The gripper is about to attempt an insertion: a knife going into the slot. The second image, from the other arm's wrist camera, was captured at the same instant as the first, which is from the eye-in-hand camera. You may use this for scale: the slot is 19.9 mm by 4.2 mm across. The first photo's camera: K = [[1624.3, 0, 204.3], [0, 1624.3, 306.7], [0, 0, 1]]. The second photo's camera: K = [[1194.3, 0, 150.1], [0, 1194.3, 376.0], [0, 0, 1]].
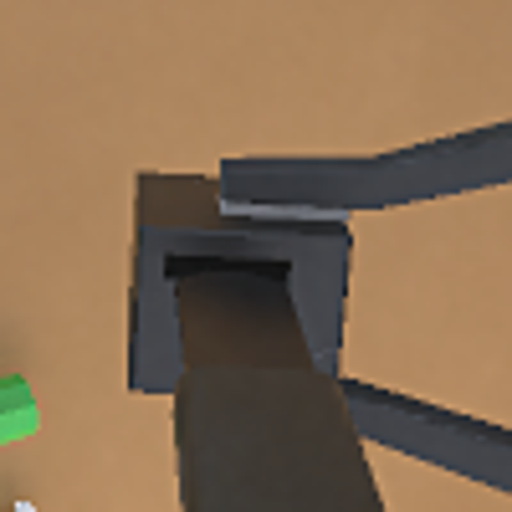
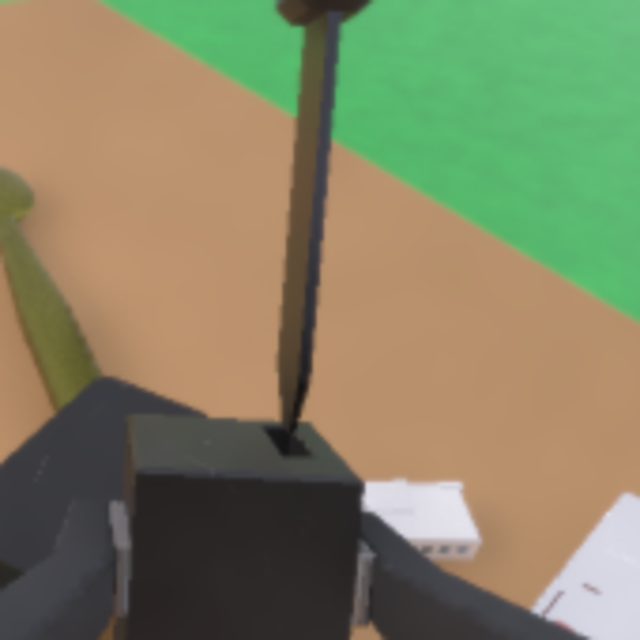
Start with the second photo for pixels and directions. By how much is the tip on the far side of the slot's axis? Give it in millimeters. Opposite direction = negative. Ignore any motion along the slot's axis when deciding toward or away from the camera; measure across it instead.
0.0
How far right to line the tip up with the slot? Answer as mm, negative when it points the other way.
0.0
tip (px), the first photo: (227,273)
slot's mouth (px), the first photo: (227,270)
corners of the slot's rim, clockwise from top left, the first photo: (166,254), (289,261), (287,286), (164,279)
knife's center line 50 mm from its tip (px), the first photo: (253,386)
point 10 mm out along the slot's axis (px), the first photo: (231,289)
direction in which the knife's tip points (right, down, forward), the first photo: [-0.05, -0.31, 0.95]
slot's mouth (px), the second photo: (287,440)
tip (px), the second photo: (288,428)
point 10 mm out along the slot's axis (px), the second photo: (293,369)
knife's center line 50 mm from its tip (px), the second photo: (318,58)
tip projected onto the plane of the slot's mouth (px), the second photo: (287,440)
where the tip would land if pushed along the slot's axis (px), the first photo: (227,270)
